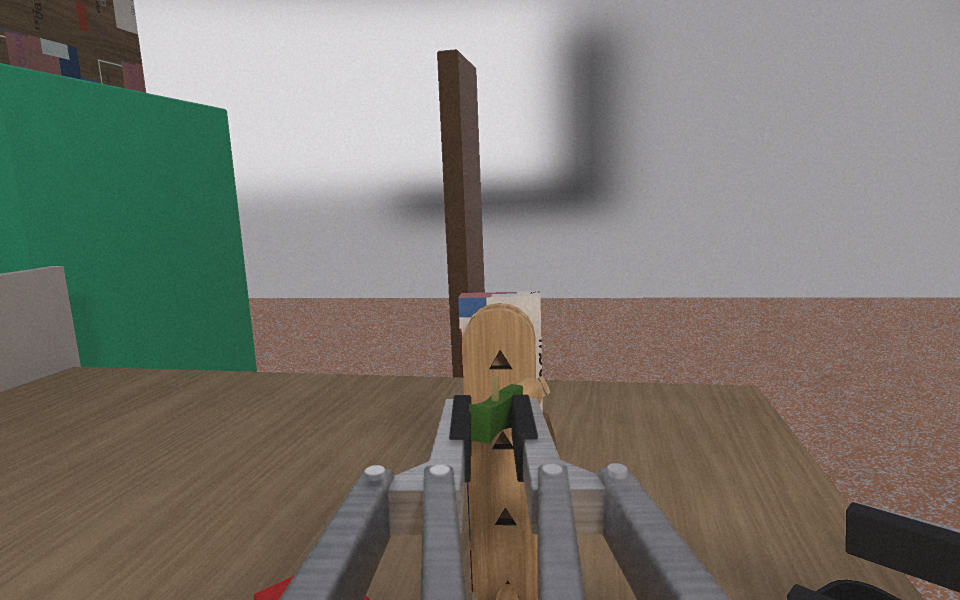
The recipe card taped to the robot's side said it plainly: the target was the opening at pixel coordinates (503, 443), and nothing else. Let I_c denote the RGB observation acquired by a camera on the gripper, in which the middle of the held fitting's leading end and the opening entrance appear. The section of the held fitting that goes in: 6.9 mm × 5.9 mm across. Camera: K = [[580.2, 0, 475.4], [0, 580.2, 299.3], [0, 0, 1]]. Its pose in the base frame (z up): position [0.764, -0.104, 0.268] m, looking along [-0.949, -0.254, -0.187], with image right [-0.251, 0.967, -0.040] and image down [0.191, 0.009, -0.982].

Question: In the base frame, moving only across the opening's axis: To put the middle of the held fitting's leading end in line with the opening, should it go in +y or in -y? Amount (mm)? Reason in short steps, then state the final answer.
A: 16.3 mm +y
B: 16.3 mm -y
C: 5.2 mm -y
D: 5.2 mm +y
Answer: Move right ≈ -15.2 mm, along [-0.16, 0.99, -0.05]
Move away from the camera ≈ 25.6 mm, along [0.01, -0.05, -1.00]
y: -15.2 × 0.99 + 25.6 × -0.05 = -16.3 mm
So: B
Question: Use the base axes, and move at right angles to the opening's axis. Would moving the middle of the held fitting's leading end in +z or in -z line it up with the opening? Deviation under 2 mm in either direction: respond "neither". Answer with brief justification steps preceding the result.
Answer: Move right ≈ -15.2 mm, along [-0.16, 0.99, -0.05]
Move away from the camera ≈ 25.6 mm, along [0.01, -0.05, -1.00]
z: -15.2 × -0.05 + 25.6 × -1.0 = -24.8 mm
So: -z
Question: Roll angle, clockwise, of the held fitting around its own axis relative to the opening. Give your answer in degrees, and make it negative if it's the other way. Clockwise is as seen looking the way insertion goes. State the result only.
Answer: 2
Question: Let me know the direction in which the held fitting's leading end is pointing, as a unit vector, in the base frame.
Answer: [-0.97, 0.21, -0.11]
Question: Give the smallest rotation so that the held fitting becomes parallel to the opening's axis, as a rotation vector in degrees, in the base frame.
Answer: [-1, 6, 21]
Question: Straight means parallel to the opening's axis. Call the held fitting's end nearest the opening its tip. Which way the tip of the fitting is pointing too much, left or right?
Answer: It points too much to the right.
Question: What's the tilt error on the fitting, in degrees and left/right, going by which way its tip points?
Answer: 21° right
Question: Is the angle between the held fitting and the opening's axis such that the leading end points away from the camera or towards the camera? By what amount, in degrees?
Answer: away, 5°
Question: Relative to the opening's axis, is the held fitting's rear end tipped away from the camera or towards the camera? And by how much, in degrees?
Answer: towards, 5°
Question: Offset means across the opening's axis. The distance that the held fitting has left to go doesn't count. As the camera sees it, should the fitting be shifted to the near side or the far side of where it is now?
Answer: the far side
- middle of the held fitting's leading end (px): (544, 384)
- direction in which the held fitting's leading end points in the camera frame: [0.45, -0.08, 0.89]
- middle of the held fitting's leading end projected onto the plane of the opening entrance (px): (544, 382)
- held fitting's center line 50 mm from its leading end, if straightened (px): (548, 440)
